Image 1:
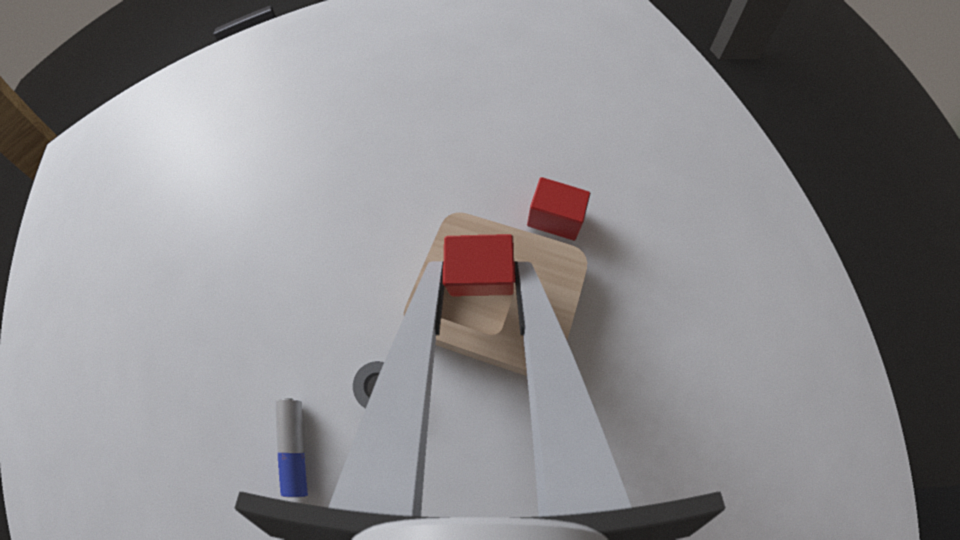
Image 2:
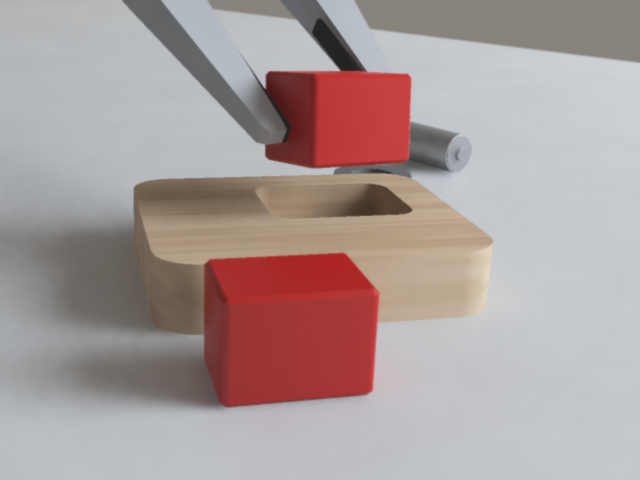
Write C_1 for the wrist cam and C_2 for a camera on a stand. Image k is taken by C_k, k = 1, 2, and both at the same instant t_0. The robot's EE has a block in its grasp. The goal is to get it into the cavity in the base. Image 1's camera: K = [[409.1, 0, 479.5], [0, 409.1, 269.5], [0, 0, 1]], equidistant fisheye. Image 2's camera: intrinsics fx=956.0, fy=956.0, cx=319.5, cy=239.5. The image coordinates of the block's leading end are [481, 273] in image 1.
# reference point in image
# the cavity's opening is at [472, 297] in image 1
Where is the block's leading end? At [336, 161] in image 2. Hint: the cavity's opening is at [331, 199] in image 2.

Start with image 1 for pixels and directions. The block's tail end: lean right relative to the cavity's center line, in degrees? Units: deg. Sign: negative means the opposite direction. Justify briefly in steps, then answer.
Leading end at [481, 273]
20 mm back along its center line: [478, 260]
If it were straight, that would be at [481, 254]
The difference has a component of 2.7 px left
At about 2.38 px/mm, that's 2.7 / 2.38 = 1.1 mm
Its tail end leans asin(1.1 / 20) = 3° that way, so its leading end points right
Answer: -3
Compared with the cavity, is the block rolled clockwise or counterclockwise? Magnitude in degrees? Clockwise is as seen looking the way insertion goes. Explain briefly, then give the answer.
Across its leading end, its midline runs from [451, 273] to [511, 272]
Matched to the cavity, that would run from [453, 264] to [510, 282]
So it's rolled about 19° counterclockwise
Answer: 19° counterclockwise
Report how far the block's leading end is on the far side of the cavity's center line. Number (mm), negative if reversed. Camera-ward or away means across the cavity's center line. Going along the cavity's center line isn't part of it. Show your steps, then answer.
Image 1: leading end at [481, 273], cavity at [472, 297]
Image 2: leading end at [336, 161], cavity at [331, 199]
Let g be the gap along the axis, d the offset away from image 1's camera, and s the offset to the right in image 1
s ≈ 5.1 mm
In image 1 it looks 11.0 mm out along the axis: 0.33 g + 0.94 d - 0.04 s = 11.0
In image 2 it looks 9.7 mm out along the axis: 0.96 g - 0.22 d - 0.17 s = 9.7
Solving: g = 12.7 mm, d = 7.5 mm
Answer: +7.5
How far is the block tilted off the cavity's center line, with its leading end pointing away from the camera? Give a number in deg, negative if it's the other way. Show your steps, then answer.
If it were straight, the block would be seen about 22° from end-on
It's seen about 16° from end-on
Its tail end leans 22 - 16 = 6° towards the camera, so its leading end points away from the camera
Answer: +6
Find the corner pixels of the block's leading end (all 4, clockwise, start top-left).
[452, 253], [510, 251], [512, 293], [451, 294]
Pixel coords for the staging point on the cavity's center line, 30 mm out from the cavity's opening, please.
[470, 274]
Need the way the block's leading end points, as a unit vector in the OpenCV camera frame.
[0.06, 0.28, 0.96]
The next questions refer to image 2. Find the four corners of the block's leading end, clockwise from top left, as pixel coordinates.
[267, 159], [357, 154], [405, 162], [313, 168]
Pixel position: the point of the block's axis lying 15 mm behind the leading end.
[337, 100]
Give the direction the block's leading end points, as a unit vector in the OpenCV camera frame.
[-0.02, 0.98, 0.20]
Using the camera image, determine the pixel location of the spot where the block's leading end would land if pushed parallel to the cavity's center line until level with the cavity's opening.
[334, 209]
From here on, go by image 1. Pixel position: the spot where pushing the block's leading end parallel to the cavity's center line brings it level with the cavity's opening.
[481, 282]
